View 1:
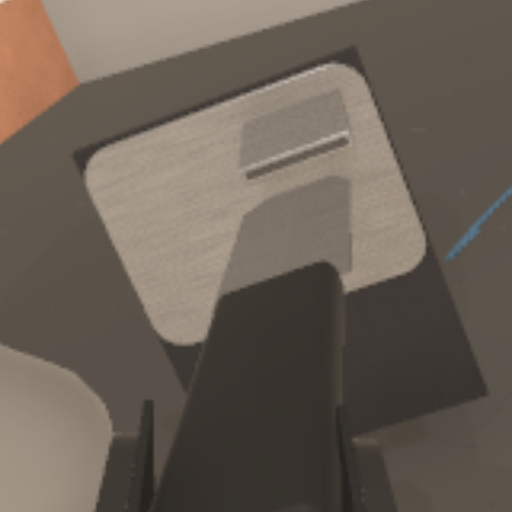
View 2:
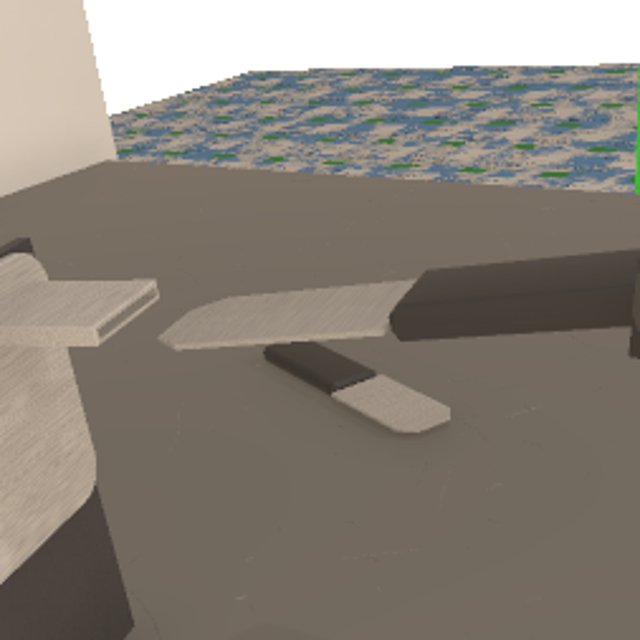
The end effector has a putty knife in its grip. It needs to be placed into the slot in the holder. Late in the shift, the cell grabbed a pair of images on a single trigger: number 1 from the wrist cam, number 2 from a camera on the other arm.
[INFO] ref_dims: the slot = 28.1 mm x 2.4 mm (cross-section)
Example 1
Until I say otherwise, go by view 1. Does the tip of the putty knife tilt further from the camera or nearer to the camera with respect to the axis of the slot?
further
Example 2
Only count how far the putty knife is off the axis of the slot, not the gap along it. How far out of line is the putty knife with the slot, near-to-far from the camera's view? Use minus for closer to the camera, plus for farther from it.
+3 mm
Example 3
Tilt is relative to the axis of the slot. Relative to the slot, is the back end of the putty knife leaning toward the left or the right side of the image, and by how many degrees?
Toward the left side, 5 degrees
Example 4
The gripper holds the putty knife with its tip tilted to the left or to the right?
The tip is tilted to the right.
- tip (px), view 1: [298, 188]
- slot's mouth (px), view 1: [296, 158]
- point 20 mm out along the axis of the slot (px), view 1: [298, 189]
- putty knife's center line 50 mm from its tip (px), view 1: [283, 274]
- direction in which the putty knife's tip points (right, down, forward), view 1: [0.14, -0.19, 0.97]
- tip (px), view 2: [174, 325]
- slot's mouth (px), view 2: [128, 312]
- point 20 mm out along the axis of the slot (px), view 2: [203, 312]
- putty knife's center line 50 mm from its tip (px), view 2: [371, 308]
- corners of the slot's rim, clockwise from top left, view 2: [97, 329], [155, 286], [157, 295], [99, 339]
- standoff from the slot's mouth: 12 mm
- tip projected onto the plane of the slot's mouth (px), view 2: [129, 324]
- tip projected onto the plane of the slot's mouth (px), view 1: [297, 169]
